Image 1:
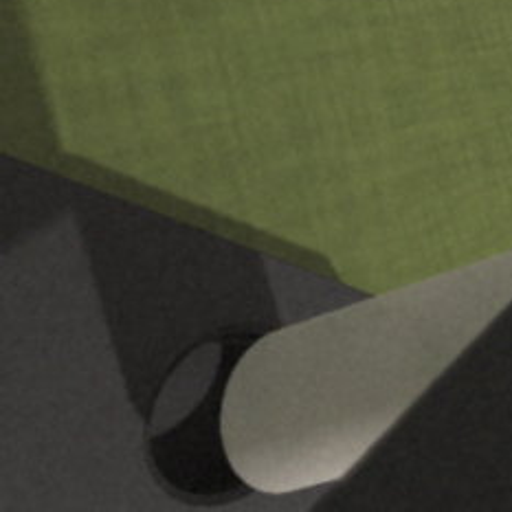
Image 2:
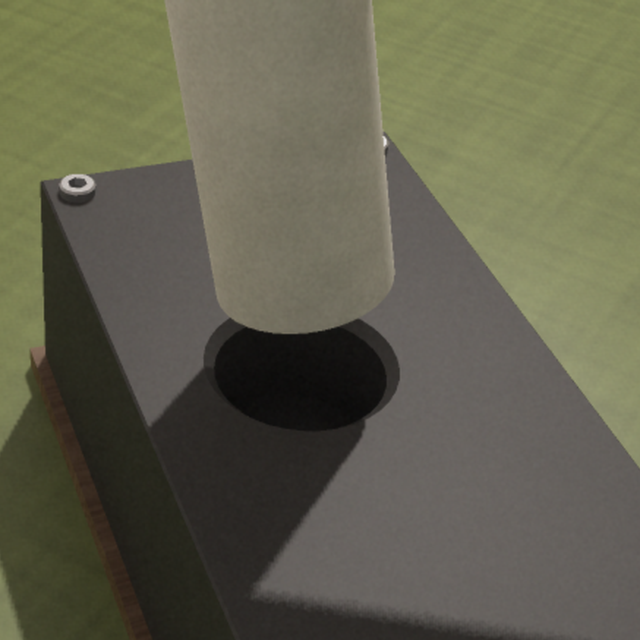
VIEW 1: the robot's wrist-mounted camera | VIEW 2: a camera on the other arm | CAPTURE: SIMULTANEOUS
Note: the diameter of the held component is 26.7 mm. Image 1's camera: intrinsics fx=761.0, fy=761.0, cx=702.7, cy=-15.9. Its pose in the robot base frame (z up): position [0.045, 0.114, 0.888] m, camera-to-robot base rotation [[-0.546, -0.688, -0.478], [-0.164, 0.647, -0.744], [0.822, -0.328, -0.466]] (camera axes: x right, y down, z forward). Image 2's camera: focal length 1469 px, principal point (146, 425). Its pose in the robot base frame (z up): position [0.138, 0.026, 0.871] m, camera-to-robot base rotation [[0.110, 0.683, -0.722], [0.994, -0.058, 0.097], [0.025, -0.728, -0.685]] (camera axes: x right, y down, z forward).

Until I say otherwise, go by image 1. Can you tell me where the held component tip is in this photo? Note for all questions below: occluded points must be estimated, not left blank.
(289, 406)
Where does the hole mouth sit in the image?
(235, 409)
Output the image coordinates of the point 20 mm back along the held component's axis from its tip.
(374, 380)
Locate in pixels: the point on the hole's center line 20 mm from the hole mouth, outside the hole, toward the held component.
(295, 401)
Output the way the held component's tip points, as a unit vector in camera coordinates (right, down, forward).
[-0.89, 0.37, 0.27]
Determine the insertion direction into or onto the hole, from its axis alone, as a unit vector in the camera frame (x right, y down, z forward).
[-0.82, 0.33, 0.47]
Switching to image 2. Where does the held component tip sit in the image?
(304, 280)
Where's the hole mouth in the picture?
(301, 363)
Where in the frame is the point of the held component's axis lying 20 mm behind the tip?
(289, 163)
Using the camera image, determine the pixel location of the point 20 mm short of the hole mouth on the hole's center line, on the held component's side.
(314, 259)
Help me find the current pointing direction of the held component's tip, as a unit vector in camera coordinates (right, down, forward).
[0.17, 0.77, 0.62]
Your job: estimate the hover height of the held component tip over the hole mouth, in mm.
14.4
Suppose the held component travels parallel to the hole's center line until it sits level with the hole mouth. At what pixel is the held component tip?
(295, 354)
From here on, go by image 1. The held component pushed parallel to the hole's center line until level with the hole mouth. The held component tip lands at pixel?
(246, 411)
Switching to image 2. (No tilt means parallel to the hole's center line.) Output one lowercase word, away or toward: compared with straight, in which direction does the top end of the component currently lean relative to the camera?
away
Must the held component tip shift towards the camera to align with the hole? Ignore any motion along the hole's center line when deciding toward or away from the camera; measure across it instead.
Yes
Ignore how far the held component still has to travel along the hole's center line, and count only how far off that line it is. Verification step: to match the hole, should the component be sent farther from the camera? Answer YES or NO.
NO
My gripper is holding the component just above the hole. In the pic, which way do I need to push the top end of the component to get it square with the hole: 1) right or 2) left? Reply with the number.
1
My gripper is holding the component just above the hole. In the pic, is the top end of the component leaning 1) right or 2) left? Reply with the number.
2
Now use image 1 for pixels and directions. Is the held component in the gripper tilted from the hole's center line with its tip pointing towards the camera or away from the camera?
Towards
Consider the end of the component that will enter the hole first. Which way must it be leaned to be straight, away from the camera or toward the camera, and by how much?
Away from the camera, 10.1°
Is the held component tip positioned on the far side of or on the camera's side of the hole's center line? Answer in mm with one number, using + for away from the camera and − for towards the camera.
2.3
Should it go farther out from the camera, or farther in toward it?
Farther in toward the camera, 2.3 mm.
